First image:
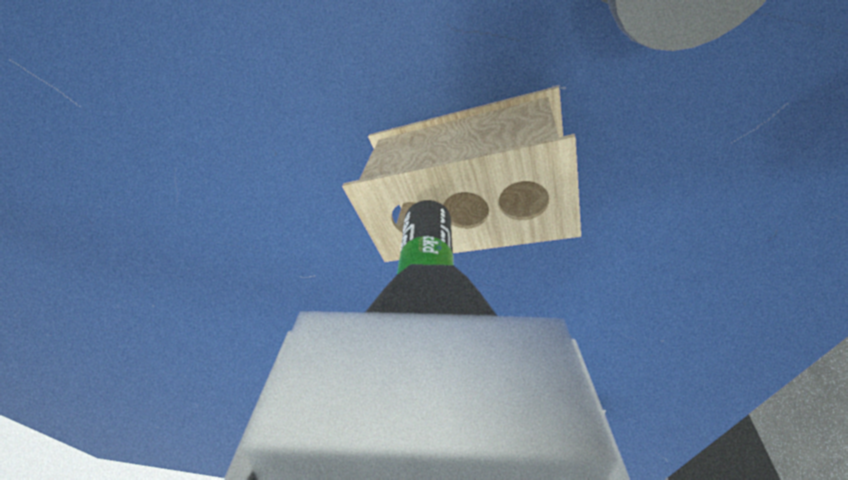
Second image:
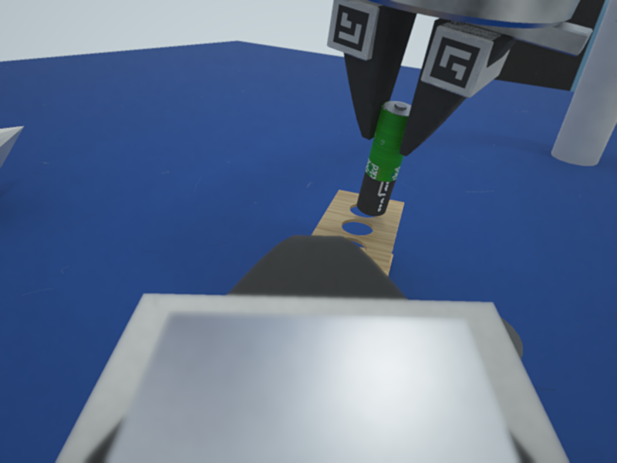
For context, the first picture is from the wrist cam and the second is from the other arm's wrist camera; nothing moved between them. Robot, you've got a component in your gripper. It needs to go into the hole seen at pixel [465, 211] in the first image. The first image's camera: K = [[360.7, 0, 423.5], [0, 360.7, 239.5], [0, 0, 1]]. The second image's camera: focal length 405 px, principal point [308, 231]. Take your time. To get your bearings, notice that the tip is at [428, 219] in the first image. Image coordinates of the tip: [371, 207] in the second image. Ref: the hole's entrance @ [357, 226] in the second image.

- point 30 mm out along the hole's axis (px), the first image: [458, 283]
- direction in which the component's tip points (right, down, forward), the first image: [0.03, -0.57, 0.82]
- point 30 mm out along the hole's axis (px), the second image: [366, 166]
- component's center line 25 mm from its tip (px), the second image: [384, 162]
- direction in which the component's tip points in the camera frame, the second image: [-0.13, 0.74, 0.66]
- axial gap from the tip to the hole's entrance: 5.9 mm
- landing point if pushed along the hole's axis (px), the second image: [369, 218]
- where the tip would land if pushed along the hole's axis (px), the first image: [430, 207]
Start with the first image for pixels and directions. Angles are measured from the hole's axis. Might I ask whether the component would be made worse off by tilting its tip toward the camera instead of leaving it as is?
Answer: No
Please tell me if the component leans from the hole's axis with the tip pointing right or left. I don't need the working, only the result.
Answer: left
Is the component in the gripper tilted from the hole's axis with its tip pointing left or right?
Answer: left
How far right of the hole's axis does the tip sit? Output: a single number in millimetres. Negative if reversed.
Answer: -11.2
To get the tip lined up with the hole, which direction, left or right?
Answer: right
